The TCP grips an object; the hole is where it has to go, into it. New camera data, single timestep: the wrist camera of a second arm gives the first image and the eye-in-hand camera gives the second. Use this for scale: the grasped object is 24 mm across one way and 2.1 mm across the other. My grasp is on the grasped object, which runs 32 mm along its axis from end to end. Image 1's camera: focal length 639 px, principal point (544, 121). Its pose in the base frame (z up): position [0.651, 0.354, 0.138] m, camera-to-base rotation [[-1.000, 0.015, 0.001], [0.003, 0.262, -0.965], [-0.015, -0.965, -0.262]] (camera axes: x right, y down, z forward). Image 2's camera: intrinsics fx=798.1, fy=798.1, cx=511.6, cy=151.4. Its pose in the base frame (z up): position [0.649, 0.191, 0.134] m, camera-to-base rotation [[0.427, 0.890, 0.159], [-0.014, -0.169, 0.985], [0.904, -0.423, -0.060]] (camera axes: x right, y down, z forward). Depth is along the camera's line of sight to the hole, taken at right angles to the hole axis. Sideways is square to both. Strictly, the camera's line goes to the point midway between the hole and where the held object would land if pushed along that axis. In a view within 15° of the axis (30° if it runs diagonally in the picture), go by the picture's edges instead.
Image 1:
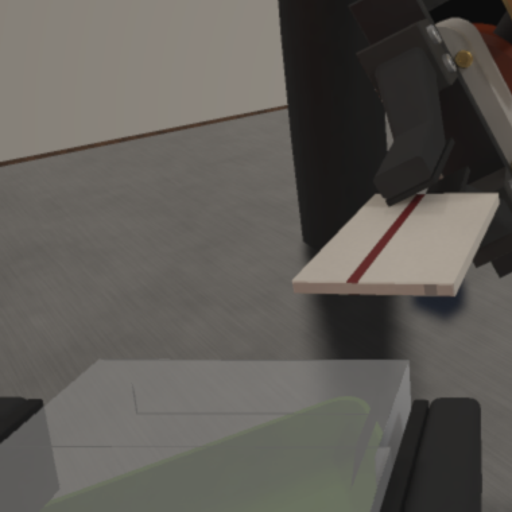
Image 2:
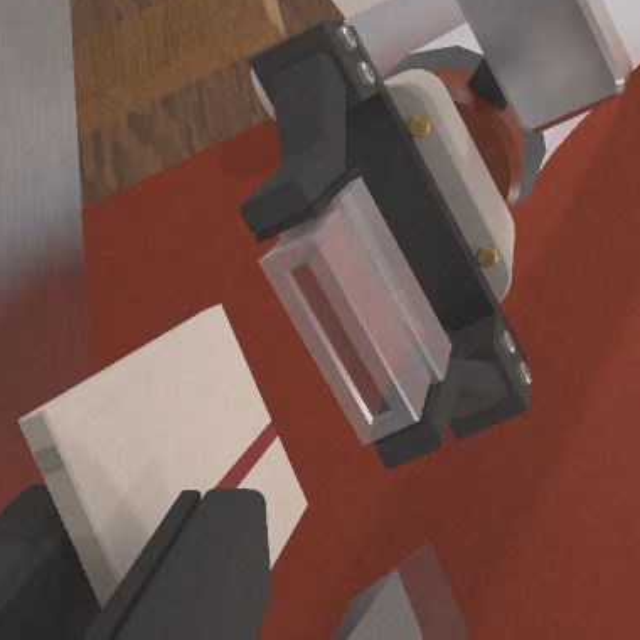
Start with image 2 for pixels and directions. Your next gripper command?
Tilt the object's tail end 4 deg to the right and 7 deg away from the viewer, pivoting on its leading end. Twist it 3 deg anticlockwise, as seen from its tail end. Shift the object 4.6 mm to the right and 1.8 mm away from the viewer. Then slide it straight in.
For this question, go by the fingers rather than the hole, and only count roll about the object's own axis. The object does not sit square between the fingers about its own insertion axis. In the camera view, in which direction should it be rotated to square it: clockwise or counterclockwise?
Clockwise
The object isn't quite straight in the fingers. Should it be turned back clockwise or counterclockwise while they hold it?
It should be turned back clockwise, 23 degrees.
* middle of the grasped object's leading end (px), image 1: (371, 288)
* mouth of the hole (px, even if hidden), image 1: (260, 397)
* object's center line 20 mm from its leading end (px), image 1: (416, 226)
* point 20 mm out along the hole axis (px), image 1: (324, 301)
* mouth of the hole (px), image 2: (339, 343)
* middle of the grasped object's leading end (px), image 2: (256, 407)
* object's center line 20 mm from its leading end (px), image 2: (175, 492)
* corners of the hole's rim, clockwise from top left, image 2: (288, 272), (305, 264), (388, 412), (372, 420)
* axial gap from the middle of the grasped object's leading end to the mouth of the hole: 25.2 mm
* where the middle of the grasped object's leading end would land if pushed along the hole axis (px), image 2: (317, 317)
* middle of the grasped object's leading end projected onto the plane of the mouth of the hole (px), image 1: (307, 405)
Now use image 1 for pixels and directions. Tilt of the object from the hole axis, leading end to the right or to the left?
left
